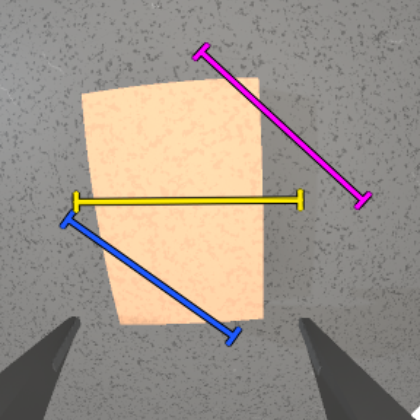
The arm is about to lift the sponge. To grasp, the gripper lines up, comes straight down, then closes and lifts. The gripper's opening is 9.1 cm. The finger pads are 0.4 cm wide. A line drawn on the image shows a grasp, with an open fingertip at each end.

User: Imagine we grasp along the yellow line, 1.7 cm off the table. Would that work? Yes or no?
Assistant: Yes
